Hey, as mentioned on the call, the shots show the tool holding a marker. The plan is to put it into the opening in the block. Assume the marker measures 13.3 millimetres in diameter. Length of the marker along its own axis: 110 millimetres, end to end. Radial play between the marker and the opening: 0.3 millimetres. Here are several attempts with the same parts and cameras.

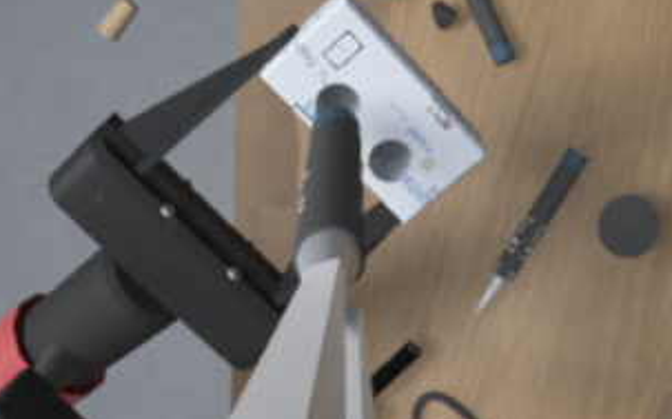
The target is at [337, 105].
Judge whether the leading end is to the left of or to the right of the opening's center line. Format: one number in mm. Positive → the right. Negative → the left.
-0.2
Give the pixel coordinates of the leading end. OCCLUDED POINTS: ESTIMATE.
[336, 128]

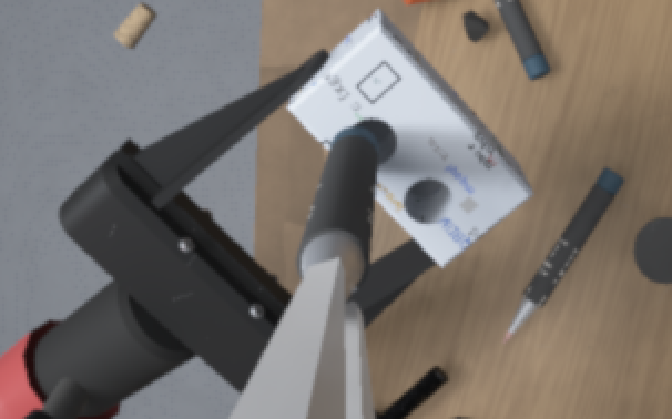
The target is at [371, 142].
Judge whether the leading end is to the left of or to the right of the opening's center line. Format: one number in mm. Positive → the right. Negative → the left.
-4.6
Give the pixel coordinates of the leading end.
[354, 149]

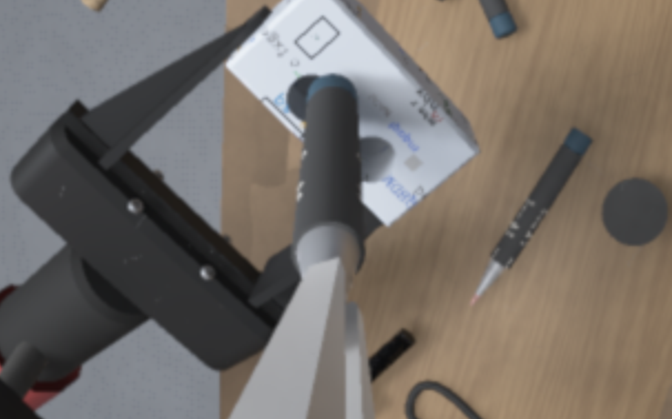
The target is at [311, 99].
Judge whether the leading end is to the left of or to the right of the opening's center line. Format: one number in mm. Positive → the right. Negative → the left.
+5.5
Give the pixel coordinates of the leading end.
[332, 95]

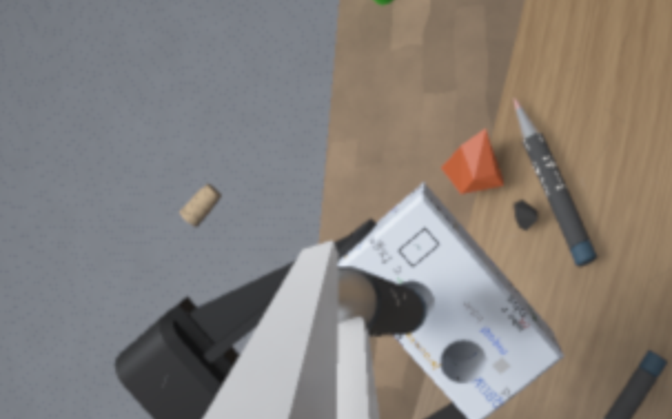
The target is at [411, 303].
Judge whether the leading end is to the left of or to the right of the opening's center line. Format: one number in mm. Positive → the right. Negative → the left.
-1.9
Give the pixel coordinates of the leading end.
[403, 311]

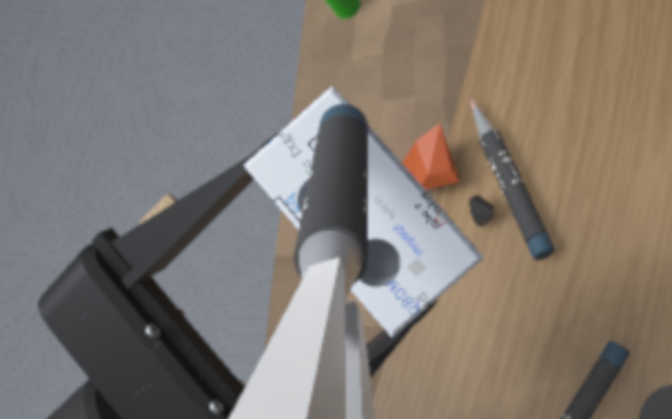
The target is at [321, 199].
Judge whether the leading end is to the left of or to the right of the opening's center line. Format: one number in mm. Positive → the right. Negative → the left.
+7.8
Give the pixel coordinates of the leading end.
[343, 126]

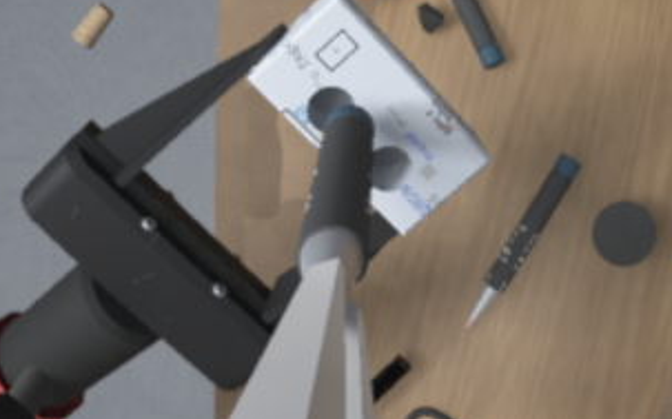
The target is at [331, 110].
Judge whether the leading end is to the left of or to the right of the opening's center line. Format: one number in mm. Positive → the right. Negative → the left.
+4.8
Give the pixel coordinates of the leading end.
[350, 126]

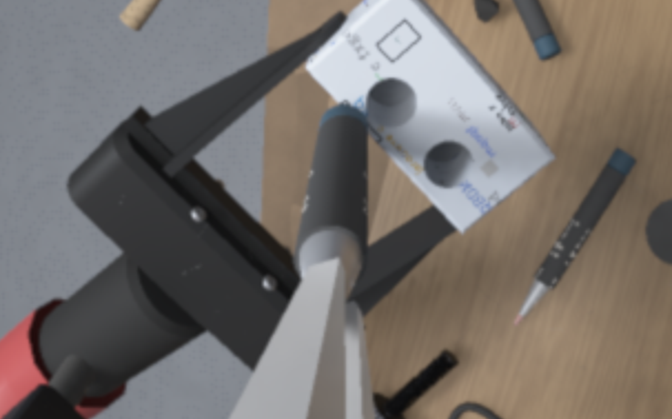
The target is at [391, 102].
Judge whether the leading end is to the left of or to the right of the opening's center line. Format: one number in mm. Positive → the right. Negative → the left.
-12.8
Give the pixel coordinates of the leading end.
[344, 126]
